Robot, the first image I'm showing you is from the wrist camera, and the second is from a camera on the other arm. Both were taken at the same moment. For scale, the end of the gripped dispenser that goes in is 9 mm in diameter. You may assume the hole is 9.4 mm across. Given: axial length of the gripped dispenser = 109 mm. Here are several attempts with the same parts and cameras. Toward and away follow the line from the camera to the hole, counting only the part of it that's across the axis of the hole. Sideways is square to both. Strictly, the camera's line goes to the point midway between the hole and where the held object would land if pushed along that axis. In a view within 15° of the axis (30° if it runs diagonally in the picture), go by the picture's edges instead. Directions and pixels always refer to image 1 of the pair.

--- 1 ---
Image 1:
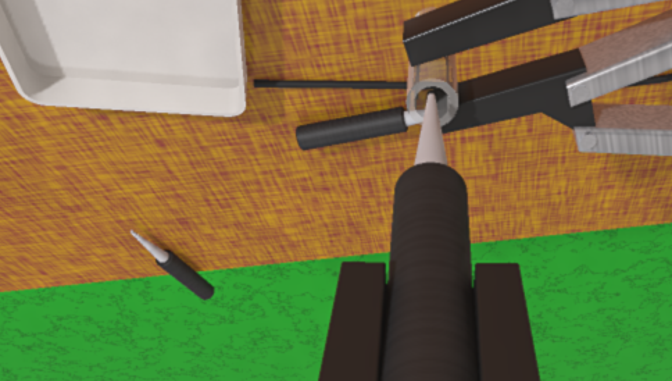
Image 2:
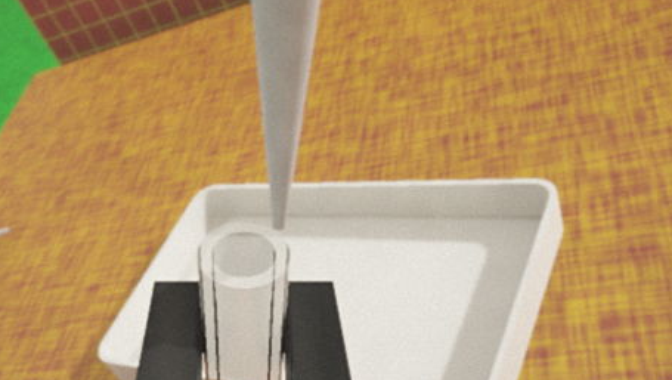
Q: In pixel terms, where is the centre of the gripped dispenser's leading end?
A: (431, 96)

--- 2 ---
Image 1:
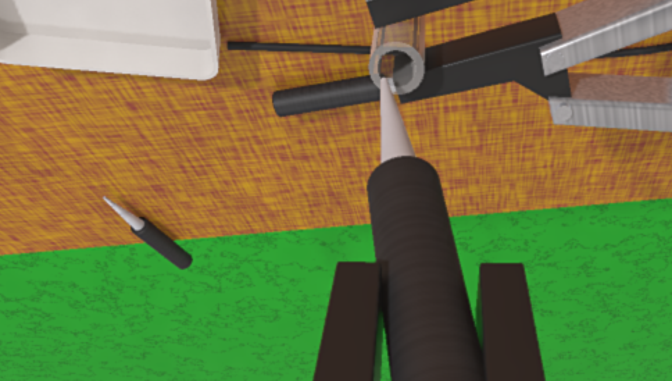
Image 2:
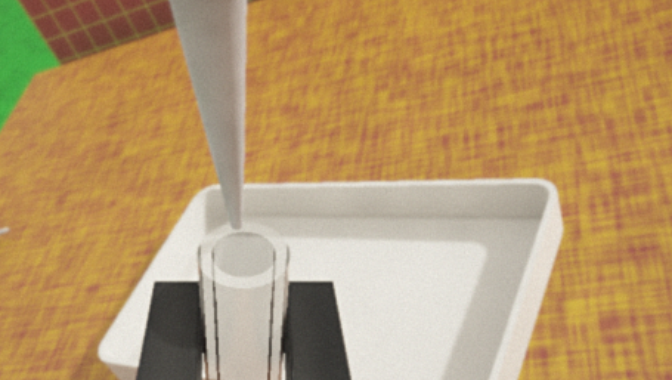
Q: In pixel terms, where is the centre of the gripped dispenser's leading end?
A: (384, 80)

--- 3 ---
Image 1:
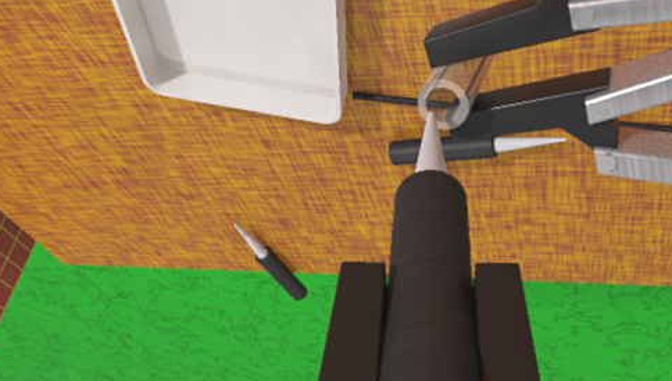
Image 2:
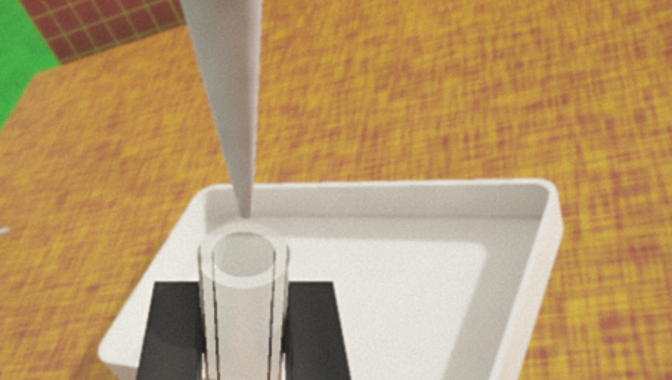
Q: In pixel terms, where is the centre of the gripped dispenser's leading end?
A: (431, 114)
